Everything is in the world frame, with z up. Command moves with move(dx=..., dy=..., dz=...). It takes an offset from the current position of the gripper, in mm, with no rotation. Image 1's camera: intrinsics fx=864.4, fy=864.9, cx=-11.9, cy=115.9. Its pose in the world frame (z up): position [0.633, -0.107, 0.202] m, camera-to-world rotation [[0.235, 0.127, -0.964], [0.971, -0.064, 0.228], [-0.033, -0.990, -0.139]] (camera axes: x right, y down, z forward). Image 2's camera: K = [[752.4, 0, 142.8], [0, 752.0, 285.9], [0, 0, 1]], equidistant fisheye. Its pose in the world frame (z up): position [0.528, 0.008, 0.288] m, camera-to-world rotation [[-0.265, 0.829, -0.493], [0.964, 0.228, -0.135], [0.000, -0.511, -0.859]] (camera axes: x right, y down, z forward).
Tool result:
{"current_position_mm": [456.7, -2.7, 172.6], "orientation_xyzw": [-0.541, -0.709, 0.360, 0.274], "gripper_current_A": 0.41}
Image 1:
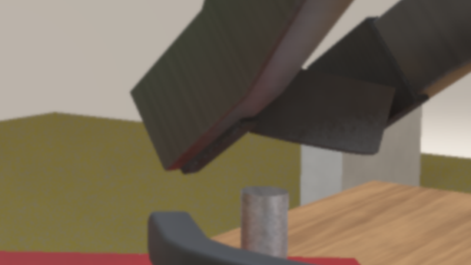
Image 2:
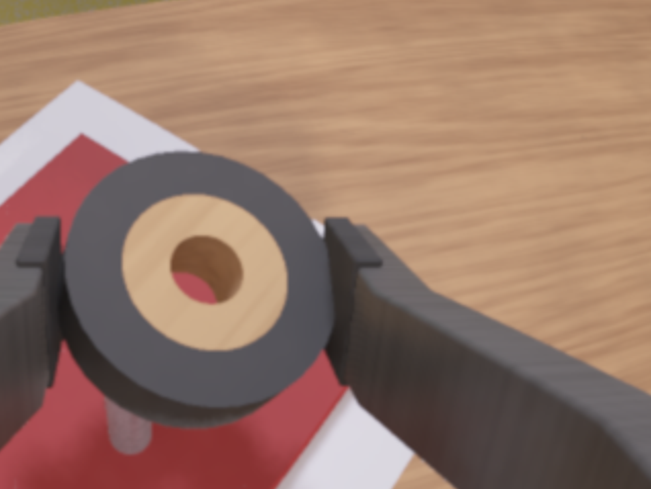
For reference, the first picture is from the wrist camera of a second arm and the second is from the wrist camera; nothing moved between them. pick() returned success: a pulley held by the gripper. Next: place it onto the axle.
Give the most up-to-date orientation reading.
[-0.541, -0.709, 0.360, 0.274]
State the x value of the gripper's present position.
456.7
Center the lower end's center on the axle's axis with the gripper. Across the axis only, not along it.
move(dx=11.5, dy=-7.5, dz=0.0)
